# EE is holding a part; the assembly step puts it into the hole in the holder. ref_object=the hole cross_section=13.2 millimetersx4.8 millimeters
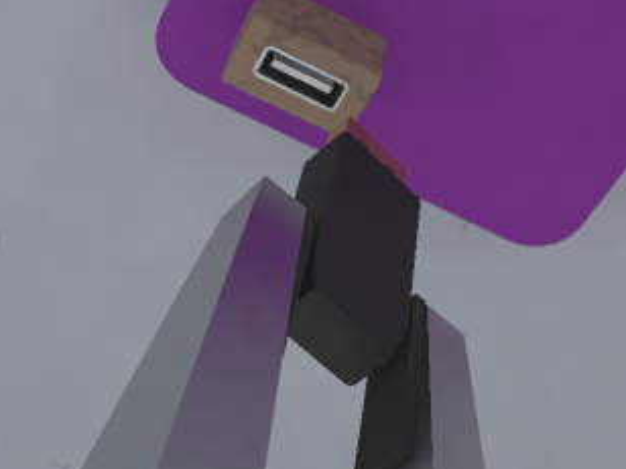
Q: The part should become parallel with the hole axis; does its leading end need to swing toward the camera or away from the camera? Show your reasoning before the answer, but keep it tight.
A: If it were straight, the part would be seen about 33° from end-on
It's seen about 29° from end-on
Its rear end leans 33 - 29 = 4° toward the camera, so its leading end points away from the camera
So: Toward

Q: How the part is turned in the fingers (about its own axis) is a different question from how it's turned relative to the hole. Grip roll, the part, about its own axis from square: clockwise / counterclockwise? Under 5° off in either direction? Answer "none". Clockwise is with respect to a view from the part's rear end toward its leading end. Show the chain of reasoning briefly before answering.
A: Across its leading end, its midline runs from (339, 122) to (398, 177)
Square in the fingers, that would run from (338, 124) to (399, 175)
So it's rolled about 3° clockwise
So: none

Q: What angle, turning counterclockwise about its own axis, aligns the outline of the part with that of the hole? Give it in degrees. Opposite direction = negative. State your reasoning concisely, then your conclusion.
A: Across its leading end, its midline runs from (339, 122) to (398, 177)
Matched to the hole, that would run from (332, 131) to (405, 168)
So it's rolled about 18° clockwise
So: +18

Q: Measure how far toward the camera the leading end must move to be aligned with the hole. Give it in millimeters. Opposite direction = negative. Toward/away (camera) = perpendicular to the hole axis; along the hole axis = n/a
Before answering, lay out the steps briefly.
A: Leading end at (369, 150), hole at (301, 79)
Gap along the axis ≈ 12.1 mm
Pushed straight in, it lands at (375, 109)
Its miss has a component of 14.8 px away from the camera
Scale that way ≈ 5.49 px/mm
Offset = 14.8 / 5.49 = 2.7 mm
So: +2.7

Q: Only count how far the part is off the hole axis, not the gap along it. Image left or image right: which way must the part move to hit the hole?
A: Image left

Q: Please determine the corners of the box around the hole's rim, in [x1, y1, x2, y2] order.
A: [256, 48, 346, 109]

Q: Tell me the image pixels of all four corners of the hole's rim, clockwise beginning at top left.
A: (269, 48), (346, 86), (332, 109), (256, 72)

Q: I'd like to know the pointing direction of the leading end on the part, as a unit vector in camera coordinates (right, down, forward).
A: [0.02, -0.48, 0.88]

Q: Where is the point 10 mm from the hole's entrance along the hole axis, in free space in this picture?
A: (292, 111)

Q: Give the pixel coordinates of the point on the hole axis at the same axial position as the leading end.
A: (291, 119)

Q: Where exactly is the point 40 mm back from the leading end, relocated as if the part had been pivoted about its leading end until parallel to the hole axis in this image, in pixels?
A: (343, 326)
